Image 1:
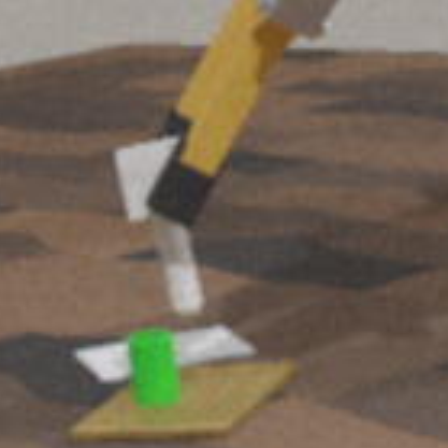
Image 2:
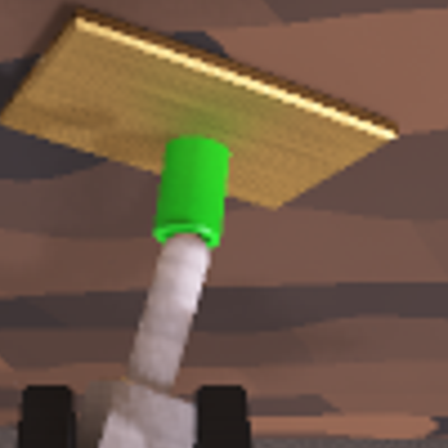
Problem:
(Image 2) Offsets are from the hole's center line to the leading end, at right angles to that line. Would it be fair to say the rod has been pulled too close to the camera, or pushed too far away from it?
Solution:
pulled
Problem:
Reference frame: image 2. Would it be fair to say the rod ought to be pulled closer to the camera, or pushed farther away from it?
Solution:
pushed
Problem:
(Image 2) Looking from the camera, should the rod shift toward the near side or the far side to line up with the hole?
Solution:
Far side
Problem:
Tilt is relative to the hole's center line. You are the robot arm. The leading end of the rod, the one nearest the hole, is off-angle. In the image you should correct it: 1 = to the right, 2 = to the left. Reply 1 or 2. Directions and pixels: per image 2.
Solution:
2
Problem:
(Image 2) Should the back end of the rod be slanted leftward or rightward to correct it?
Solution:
It should be slanted rightward.
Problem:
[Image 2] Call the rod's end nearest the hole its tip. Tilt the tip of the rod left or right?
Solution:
Left
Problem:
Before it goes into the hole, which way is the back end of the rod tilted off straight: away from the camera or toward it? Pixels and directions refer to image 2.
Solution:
The back end is tilted 5° away from the camera.
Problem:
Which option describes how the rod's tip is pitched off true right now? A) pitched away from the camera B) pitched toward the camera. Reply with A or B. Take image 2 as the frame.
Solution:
B
